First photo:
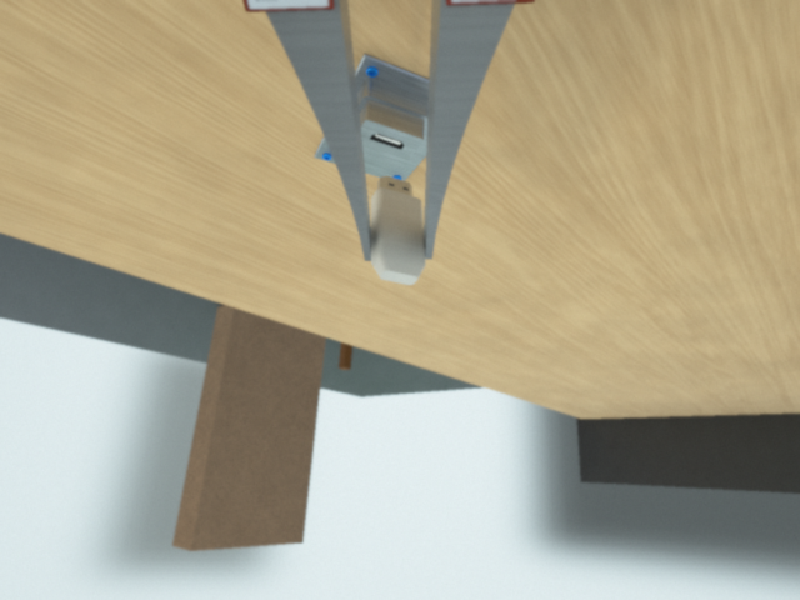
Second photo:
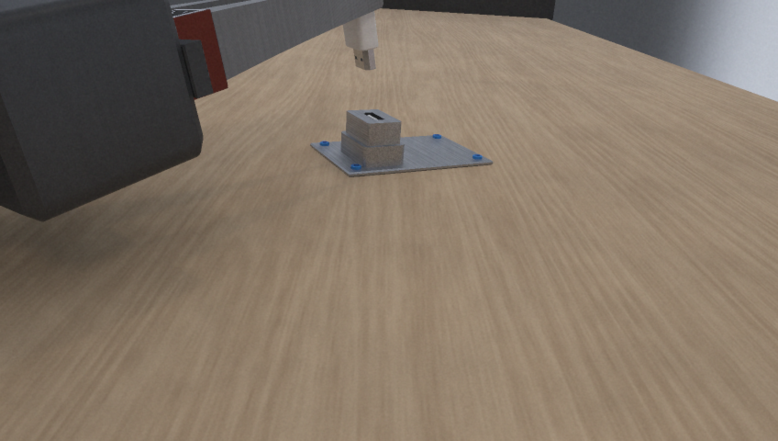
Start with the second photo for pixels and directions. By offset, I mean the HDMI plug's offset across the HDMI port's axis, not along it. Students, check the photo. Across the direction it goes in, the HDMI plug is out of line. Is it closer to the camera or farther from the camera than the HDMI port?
Farther
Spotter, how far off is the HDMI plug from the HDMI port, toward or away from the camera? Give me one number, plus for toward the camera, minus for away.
-1.5 mm
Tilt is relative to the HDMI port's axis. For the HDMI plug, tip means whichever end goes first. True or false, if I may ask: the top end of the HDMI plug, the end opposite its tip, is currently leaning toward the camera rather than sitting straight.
True
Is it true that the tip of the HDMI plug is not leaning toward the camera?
Yes
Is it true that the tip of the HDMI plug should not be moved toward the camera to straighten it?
No
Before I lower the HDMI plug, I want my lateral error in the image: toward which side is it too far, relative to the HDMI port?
The left.
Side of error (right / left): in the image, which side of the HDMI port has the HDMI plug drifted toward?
Left
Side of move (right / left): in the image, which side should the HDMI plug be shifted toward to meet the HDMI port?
Right
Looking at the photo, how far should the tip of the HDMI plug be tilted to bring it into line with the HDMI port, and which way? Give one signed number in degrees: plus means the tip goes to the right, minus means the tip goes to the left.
-10°
